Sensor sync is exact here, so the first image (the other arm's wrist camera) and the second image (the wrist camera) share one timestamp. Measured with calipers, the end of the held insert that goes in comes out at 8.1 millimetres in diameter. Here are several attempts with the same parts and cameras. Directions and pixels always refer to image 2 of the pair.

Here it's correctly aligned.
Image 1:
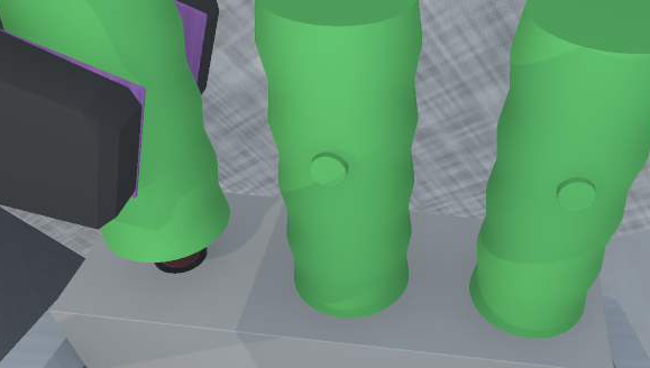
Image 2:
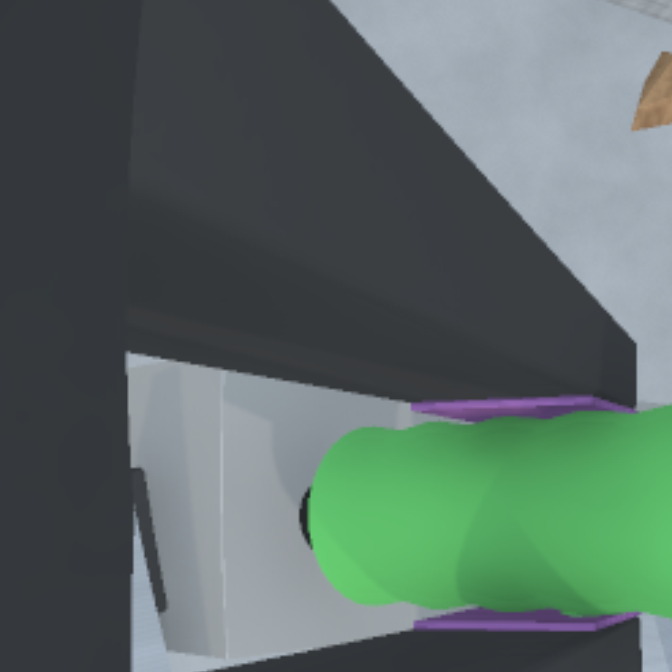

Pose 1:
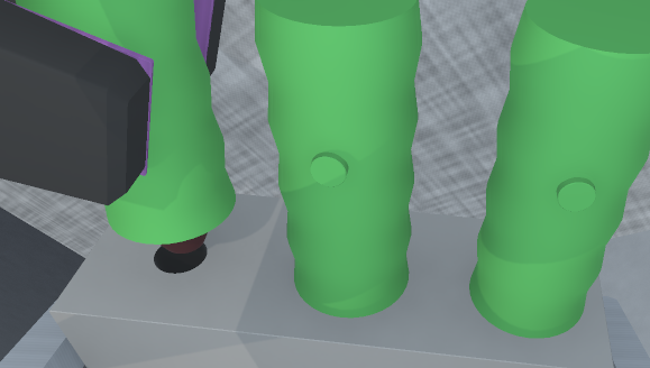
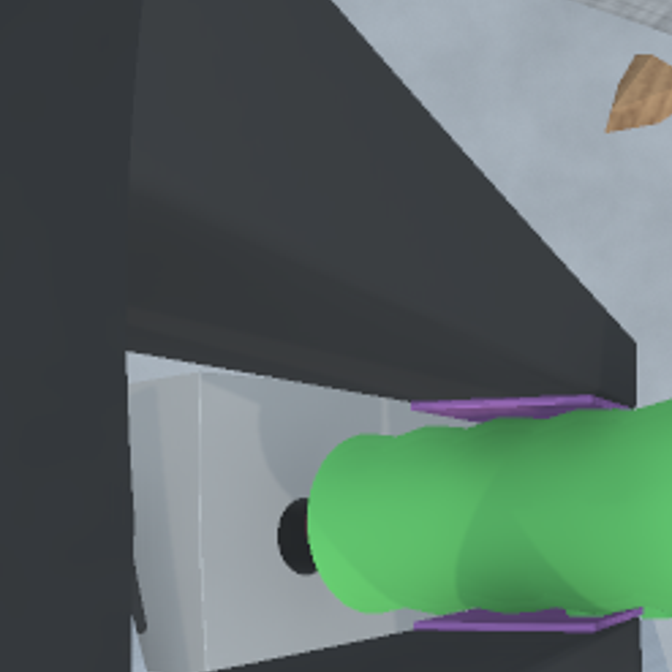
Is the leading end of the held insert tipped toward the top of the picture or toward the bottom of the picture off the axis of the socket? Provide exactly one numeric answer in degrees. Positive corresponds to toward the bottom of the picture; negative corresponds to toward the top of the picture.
2
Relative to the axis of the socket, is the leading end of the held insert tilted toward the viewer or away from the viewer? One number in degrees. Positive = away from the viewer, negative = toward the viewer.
0
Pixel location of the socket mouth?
x=306, y=536
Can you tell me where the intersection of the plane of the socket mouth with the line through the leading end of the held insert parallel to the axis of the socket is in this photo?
x=312, y=526
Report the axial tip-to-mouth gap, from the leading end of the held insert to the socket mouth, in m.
0.002 m

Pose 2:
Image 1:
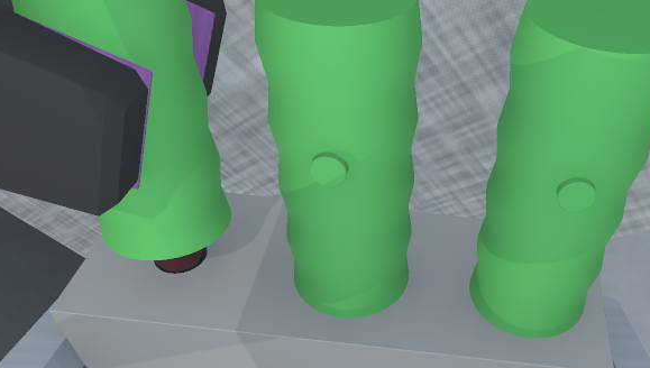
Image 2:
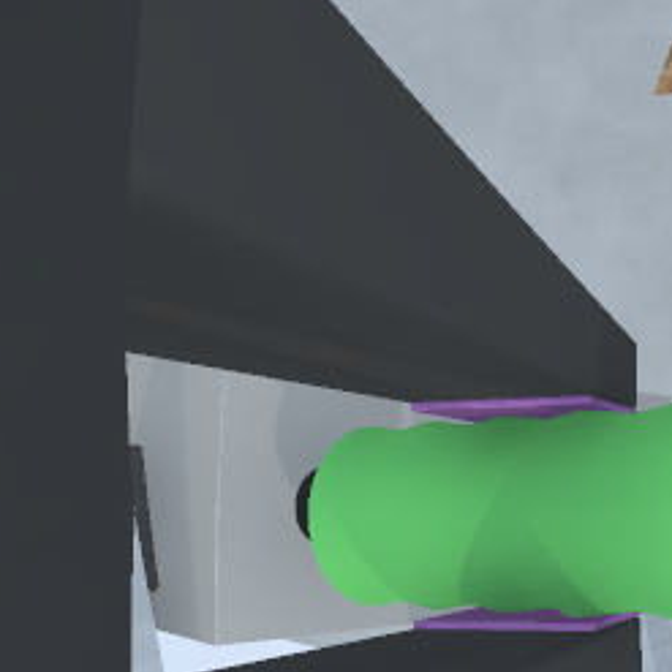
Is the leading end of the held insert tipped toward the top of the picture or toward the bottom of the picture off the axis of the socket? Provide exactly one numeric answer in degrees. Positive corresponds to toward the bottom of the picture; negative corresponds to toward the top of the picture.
5
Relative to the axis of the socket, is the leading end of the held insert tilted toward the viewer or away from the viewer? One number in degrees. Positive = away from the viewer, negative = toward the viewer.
1
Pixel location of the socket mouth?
x=324, y=505
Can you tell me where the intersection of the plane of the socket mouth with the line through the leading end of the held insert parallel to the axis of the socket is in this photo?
x=327, y=516
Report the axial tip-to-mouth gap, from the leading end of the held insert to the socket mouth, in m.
0.000 m

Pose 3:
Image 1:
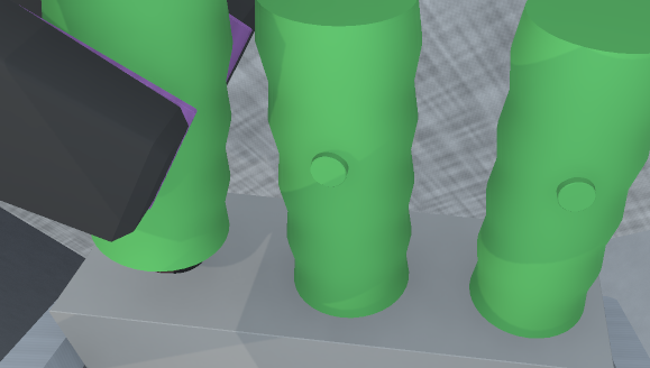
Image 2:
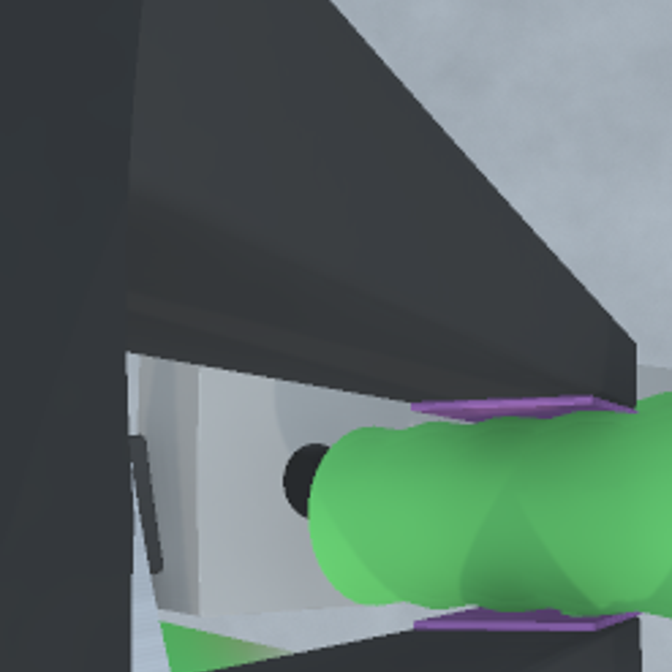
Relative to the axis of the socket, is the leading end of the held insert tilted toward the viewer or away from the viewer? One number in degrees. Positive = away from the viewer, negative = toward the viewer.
-12
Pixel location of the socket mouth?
x=316, y=481
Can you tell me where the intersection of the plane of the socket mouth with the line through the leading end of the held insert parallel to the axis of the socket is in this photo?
x=316, y=516
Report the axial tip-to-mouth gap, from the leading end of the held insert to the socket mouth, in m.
0.003 m
